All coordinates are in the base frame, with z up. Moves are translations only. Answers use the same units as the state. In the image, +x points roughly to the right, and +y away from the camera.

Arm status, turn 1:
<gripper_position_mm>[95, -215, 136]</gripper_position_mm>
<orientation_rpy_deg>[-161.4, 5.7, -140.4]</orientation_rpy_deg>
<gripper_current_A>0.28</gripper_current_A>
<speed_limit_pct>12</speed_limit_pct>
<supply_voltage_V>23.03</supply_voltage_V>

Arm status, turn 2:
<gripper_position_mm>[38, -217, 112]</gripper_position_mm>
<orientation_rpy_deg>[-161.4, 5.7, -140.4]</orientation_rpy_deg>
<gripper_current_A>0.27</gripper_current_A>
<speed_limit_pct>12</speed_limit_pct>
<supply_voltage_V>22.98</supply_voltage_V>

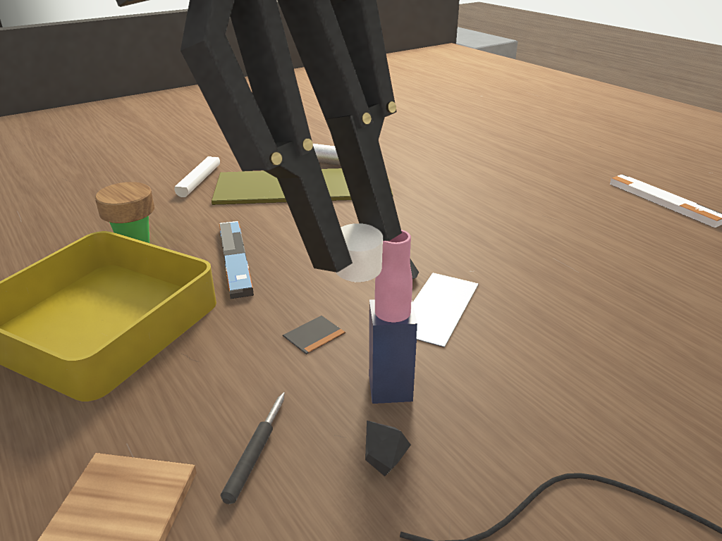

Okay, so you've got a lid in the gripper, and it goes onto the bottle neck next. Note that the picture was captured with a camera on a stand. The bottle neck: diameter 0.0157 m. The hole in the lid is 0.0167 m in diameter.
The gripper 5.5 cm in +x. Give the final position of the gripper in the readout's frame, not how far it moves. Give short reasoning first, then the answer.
Now at [38, -217, 112]
Move by [55, 0, 0]
x: 38 + 55 = 93
y: -217 + 0 = -217
z: 112 + 0 = 112
So: [93, -217, 112]
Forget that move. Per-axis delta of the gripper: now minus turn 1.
[-57, -2, -24]
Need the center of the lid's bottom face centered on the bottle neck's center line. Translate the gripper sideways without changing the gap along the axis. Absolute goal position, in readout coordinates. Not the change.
[59, -187, 112]
